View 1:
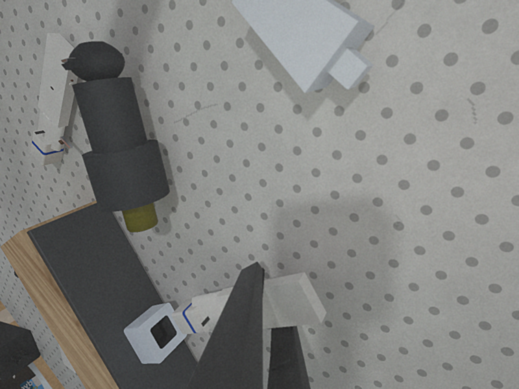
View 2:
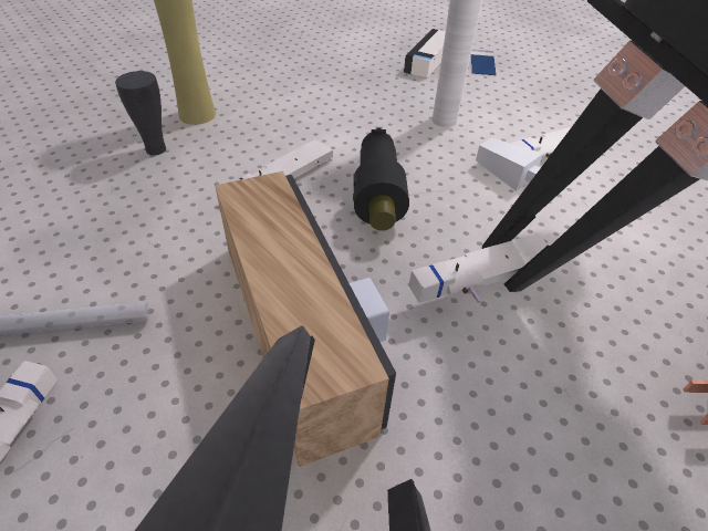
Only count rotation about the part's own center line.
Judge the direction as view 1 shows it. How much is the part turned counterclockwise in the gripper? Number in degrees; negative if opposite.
-8
